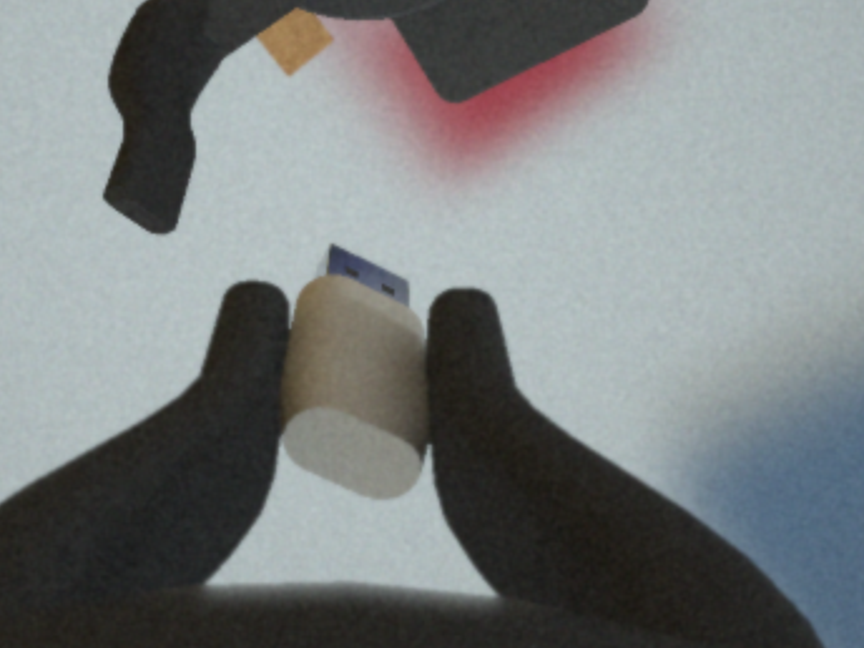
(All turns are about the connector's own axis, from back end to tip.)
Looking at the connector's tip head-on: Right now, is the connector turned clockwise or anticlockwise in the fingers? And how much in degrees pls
26.6° anticlockwise

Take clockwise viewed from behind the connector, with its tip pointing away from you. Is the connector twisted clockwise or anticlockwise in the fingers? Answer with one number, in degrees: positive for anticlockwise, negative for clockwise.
-26.6
